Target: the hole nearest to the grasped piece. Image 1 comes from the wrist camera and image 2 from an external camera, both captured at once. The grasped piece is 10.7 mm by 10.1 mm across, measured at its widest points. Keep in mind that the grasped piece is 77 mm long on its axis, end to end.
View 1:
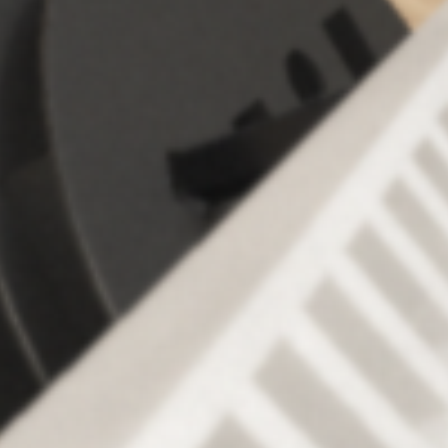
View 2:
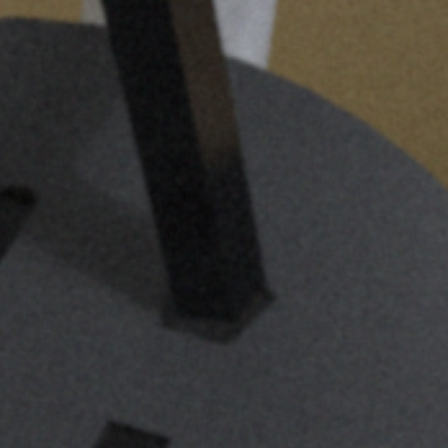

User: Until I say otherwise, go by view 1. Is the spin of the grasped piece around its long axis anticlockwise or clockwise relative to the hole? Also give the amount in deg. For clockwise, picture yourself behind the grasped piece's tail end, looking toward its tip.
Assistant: 12° anticlockwise

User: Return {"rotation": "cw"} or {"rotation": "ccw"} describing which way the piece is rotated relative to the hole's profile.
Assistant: {"rotation": "ccw"}

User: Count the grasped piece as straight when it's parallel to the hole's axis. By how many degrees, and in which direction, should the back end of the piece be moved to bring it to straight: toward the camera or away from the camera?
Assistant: 2°, away from the camera

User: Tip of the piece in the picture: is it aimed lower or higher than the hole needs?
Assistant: higher

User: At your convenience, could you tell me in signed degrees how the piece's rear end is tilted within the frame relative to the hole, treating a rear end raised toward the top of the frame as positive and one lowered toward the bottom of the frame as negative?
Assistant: -4°
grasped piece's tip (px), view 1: [199, 175]
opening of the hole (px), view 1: [193, 181]
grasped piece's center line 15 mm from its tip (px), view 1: [271, 150]
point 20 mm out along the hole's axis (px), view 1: [289, 138]
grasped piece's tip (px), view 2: [216, 289]
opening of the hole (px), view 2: [212, 296]
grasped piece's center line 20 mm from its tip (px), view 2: [186, 155]
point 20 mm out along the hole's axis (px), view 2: [191, 174]
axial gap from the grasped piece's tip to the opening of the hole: 1.6 mm
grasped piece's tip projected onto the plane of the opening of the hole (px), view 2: [217, 297]
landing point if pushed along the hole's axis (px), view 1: [191, 178]

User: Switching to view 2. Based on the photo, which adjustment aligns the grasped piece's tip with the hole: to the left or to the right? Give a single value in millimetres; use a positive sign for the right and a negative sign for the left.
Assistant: -0.5

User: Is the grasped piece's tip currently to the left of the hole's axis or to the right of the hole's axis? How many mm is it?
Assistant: 0.5 mm right
